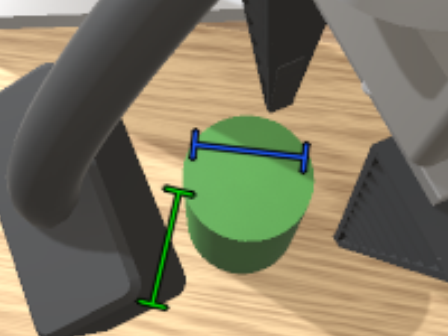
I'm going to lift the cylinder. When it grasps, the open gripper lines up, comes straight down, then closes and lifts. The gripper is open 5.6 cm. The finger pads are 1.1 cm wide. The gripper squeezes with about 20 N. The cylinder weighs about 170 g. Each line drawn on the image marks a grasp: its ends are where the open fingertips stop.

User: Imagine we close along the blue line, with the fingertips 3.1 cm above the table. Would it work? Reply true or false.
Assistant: false
